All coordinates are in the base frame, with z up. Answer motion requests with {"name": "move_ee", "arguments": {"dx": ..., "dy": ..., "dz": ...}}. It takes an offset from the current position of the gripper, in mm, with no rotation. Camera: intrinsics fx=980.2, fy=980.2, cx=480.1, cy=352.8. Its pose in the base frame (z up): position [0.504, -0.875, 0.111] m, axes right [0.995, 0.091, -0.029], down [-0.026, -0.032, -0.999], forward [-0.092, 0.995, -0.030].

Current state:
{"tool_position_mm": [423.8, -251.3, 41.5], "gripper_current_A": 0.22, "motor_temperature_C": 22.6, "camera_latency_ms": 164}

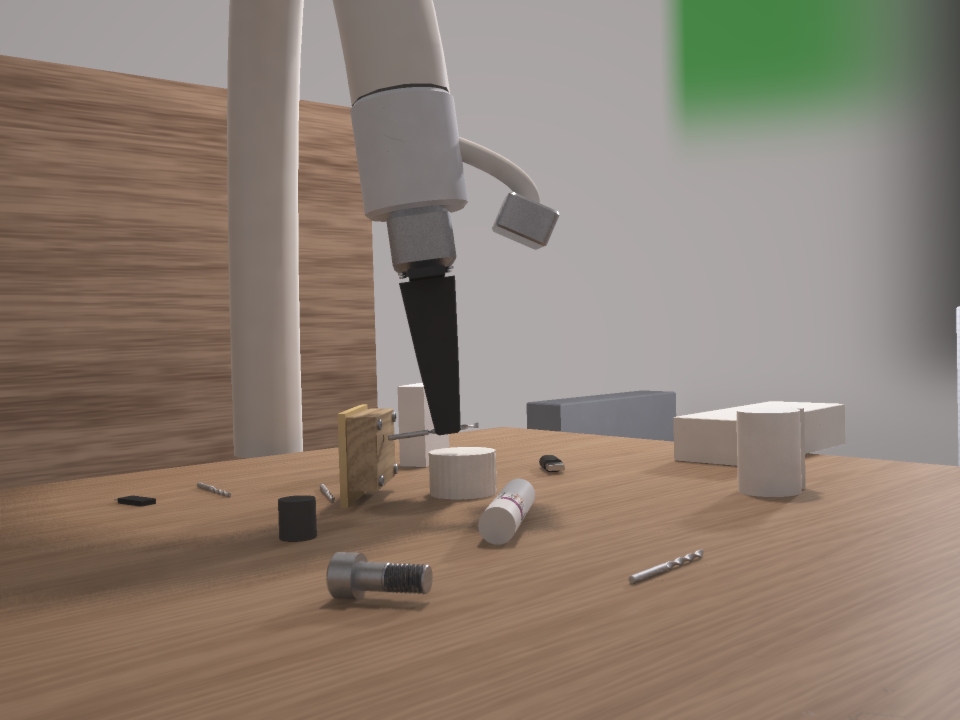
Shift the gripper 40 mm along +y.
{"name": "move_ee", "arguments": {"dx": 0.0, "dy": 40.0, "dz": 0.0}}
